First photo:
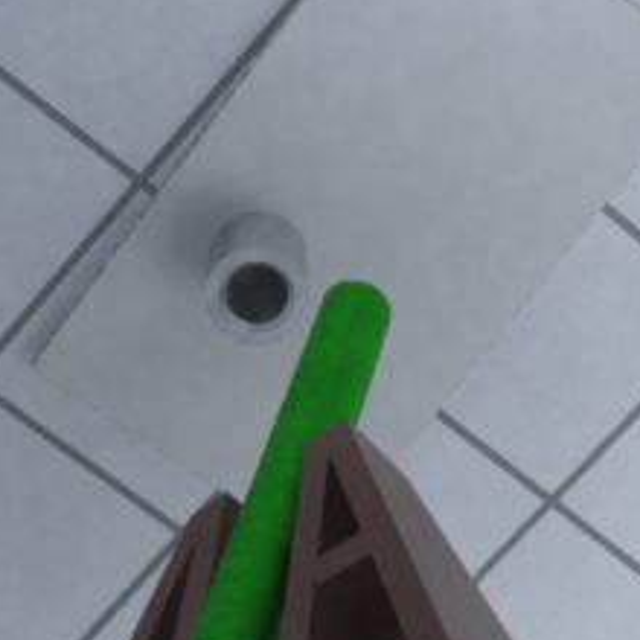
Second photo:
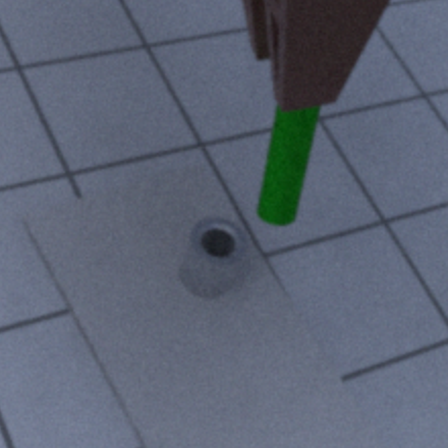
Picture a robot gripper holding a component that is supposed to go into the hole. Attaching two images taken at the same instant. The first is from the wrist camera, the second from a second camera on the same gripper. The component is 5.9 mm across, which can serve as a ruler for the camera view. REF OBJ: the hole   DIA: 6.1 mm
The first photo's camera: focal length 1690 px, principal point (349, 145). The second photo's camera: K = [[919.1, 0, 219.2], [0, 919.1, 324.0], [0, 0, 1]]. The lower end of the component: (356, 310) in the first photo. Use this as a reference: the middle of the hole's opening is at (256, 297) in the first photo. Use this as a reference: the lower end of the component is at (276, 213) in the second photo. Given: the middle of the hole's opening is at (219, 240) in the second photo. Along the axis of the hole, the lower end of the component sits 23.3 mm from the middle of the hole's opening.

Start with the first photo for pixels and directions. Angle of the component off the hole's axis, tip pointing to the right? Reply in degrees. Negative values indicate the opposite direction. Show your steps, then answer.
Tip at (356, 310)
30 mm back along its center line: (272, 549)
If it were straight, that would be at (373, 481)
The difference has a component of 101.6 px to the left
At about 15.1 px/mm, that's 101.6 / 15.1 = 6.7 mm
Its back end leans asin(6.7 / 30) = 13° that way, so its tip points to the right
Final answer: 13
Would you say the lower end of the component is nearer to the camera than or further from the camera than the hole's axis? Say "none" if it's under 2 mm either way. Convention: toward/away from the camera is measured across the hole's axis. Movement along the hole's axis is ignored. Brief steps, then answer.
The first photo: tip at (356, 310), hole at (256, 297)
The second photo: tip at (276, 213), hole at (219, 240)
Let g be the gap along the axis, d the offset away from the first photo's camera, and s the offset to the right in the first photo
s ≈ 8.9 mm
In the first photo it looks 0.7 mm out along the axis: 0.37 g + 0.93 d - 0.07 s = 0.7
In the second photo it looks 6.6 mm out along the axis: 0.61 g + 0.1 d - 0.78 s = 6.6
Solving: g = 23.5 mm, d = -7.9 mm
Final answer: nearer
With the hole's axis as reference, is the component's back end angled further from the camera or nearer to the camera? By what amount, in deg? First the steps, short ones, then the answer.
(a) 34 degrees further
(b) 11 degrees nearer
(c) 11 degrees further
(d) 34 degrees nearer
Tip at (356, 310)
30 mm back along its center line: (272, 549)
If it were straight, that would be at (373, 481)
The difference has a component of 75.1 px further from the camera
At about 13.56 px/mm, that's 75.1 / 13.56 = 5.5 mm
Its back end leans asin(5.5 / 30) = 11° that way, so its tip points nearer to the camera
Final answer: c
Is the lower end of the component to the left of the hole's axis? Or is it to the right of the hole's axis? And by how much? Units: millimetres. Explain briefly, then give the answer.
Tip at (356, 310), hole at (256, 297)
Gap along the axis ≈ 23.3 mm
Pushed straight in, it lands at (347, 219)
Its miss has a component of 92.2 px to the right
Scale that way ≈ 10.39 px/mm
Offset = 92.2 / 10.39 = 8.9 mm
Final answer: 8.9 mm right
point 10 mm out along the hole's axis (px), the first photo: (254, 337)
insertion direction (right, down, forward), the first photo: [-0.03, -0.28, 0.96]
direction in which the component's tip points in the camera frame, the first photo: [0.19, -0.45, 0.87]
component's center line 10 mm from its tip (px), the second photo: (288, 156)
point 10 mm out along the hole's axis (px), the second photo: (232, 205)
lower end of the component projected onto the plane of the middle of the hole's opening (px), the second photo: (239, 297)
